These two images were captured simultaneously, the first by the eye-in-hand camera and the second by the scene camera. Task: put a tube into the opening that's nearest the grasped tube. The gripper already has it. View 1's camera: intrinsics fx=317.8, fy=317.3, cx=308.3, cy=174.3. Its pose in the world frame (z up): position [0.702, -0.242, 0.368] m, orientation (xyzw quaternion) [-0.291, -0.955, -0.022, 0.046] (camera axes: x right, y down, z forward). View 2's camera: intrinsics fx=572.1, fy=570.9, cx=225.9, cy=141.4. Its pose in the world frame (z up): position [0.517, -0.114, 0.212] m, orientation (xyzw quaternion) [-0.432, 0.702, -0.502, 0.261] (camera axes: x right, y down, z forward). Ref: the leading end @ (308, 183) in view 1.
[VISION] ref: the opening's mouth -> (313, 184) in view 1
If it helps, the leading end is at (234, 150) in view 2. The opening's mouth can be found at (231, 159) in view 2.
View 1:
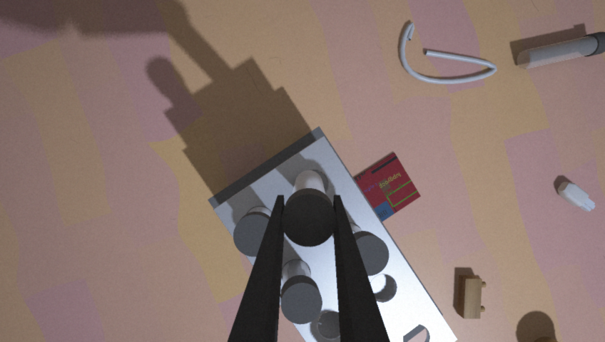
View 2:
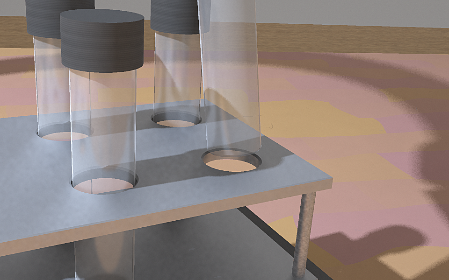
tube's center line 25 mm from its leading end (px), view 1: (308, 189)
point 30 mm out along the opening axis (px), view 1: (319, 186)
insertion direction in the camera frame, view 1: [-0.10, -0.01, 0.99]
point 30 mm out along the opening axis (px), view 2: (237, 81)
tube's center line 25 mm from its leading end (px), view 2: (230, 84)
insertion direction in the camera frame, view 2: [-0.07, 0.93, 0.36]
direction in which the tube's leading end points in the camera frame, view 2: [0.05, 0.97, 0.26]
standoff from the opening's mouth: 0.0021 m
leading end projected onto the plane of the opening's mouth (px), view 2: (234, 155)
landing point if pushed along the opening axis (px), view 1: (308, 183)

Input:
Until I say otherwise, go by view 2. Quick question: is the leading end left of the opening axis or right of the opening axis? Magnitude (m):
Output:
0.0008 m right

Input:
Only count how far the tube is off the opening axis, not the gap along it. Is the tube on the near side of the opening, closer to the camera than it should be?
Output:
No

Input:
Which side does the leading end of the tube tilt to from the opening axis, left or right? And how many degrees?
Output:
7° right

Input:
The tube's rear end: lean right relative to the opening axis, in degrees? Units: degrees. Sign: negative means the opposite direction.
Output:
-7

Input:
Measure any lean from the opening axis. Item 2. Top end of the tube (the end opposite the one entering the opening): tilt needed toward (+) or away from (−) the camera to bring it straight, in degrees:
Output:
6°

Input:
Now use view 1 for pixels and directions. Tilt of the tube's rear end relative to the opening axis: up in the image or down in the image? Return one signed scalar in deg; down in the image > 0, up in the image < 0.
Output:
8

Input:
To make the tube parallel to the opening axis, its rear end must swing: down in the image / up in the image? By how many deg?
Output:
8° up
